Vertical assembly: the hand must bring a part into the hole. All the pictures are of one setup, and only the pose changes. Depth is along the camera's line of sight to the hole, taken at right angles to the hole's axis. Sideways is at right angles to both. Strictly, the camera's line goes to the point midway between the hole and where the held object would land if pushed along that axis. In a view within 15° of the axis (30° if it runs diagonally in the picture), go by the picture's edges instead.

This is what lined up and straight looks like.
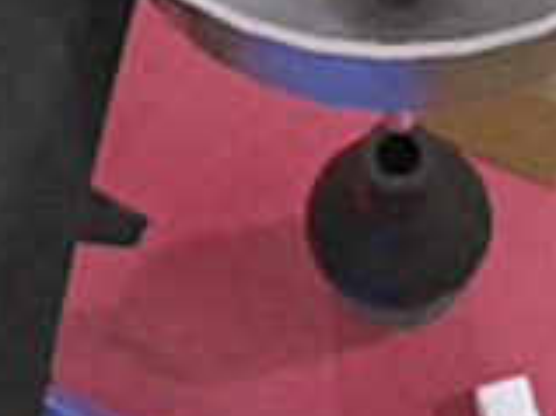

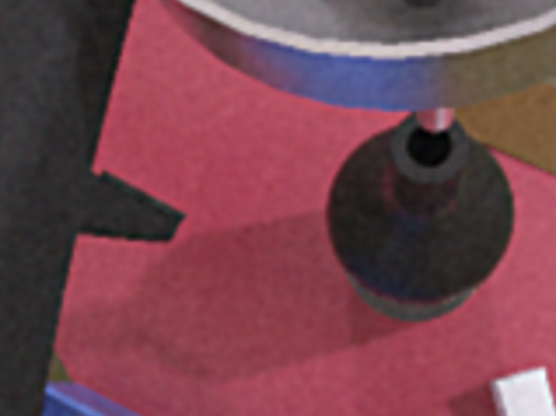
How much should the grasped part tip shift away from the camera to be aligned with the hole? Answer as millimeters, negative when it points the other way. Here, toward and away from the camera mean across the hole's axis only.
1.4

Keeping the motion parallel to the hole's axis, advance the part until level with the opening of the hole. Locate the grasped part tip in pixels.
(429, 152)

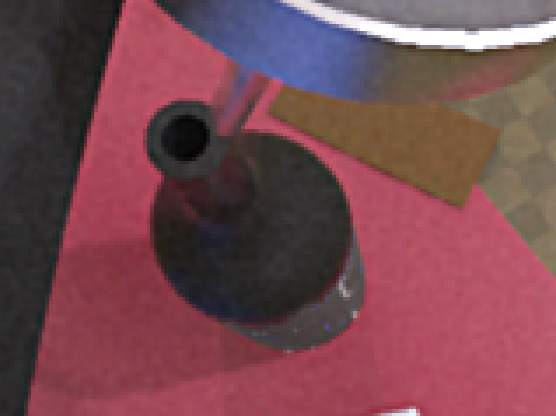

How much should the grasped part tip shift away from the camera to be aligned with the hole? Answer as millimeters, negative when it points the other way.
5.7

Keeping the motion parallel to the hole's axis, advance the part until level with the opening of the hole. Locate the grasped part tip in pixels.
(238, 141)

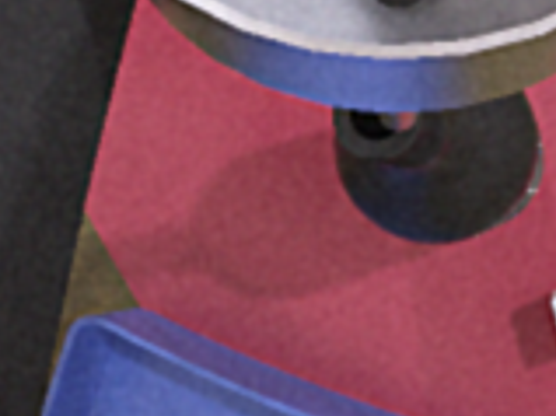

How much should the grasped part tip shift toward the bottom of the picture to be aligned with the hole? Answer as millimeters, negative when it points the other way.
0.1

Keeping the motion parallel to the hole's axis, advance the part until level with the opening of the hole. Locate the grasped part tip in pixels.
(401, 114)

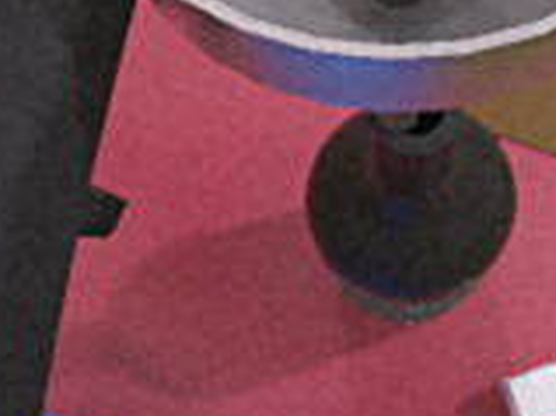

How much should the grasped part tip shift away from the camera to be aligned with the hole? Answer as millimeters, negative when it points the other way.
0.6

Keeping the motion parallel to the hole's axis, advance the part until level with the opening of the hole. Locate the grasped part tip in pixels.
(398, 112)

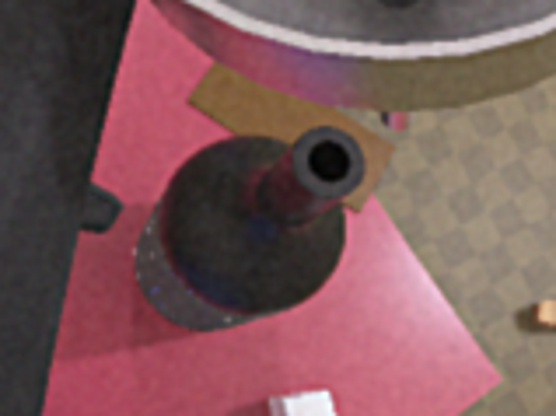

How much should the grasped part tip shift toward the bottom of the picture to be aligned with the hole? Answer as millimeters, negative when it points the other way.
-0.3

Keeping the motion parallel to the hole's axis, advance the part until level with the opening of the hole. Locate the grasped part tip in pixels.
(336, 163)

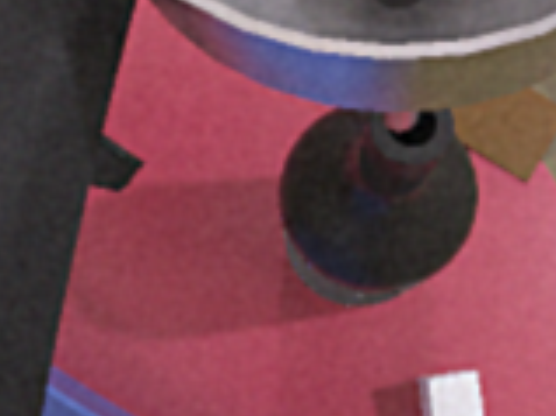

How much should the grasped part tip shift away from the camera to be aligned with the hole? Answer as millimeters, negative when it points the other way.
2.8

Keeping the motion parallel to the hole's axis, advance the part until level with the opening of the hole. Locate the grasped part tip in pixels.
(391, 131)

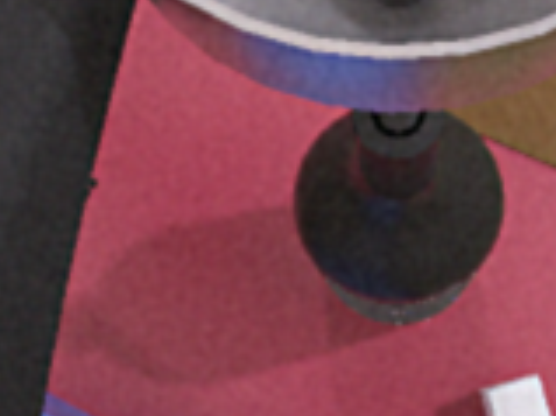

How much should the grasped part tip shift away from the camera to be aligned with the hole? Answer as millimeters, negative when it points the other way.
0.0

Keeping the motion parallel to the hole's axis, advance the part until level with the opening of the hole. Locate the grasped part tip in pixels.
(398, 112)
